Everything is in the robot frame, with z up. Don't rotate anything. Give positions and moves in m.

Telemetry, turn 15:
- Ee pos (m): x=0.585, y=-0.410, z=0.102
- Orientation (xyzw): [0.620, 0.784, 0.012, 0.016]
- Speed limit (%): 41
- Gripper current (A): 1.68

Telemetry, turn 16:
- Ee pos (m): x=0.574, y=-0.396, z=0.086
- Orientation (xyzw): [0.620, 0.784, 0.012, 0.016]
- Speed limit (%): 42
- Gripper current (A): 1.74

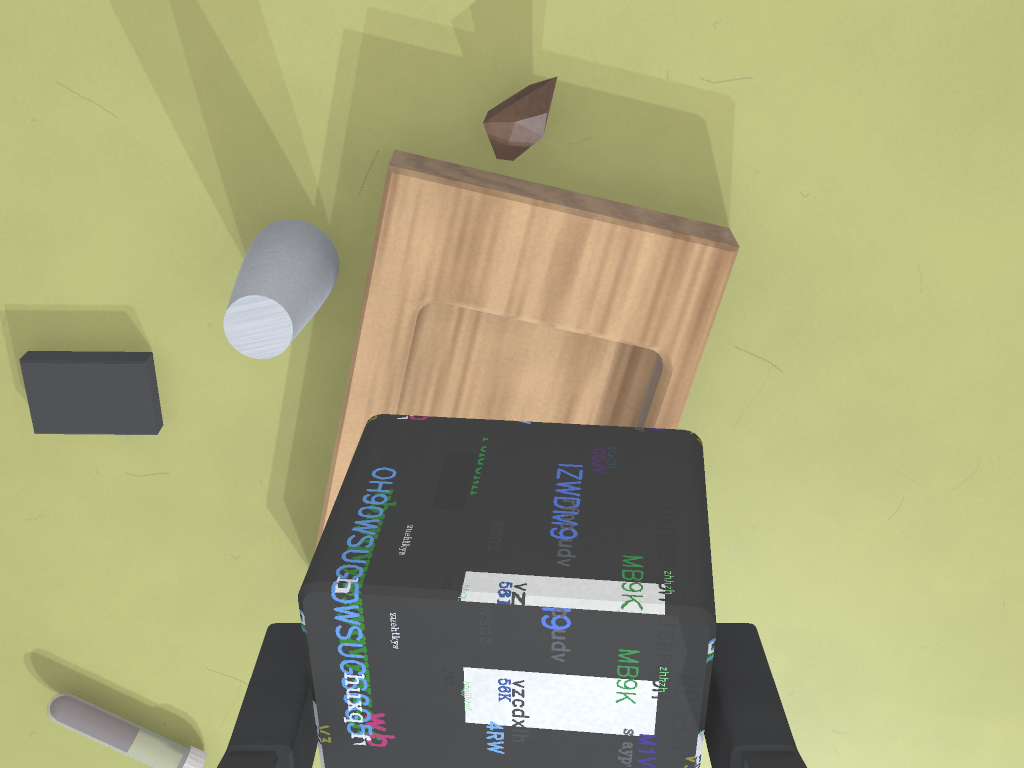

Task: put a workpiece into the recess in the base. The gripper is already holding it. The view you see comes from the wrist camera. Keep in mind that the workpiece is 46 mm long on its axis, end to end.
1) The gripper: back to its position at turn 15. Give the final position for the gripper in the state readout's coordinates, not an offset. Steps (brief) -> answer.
Now at x=0.574, y=-0.396, z=0.086
Move by x=0.011, y=-0.014, z=0.016
x: 0.574 + 0.011 = 0.585
y: -0.396 - 0.014 = -0.410
z: 0.086 + 0.016 = 0.102
Answer: x=0.585, y=-0.410, z=0.102

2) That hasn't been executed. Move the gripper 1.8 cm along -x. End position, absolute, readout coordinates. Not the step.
x=0.556, y=-0.396, z=0.086

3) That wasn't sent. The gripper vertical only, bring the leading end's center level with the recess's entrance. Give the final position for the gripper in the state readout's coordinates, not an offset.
x=0.574, y=-0.396, z=0.014
